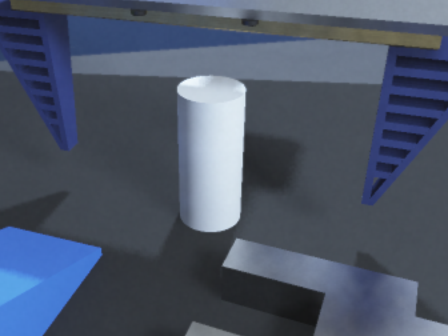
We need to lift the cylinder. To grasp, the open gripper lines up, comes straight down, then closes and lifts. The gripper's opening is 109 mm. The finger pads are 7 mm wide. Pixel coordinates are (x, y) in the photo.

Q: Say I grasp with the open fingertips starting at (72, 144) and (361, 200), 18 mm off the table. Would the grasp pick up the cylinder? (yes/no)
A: yes
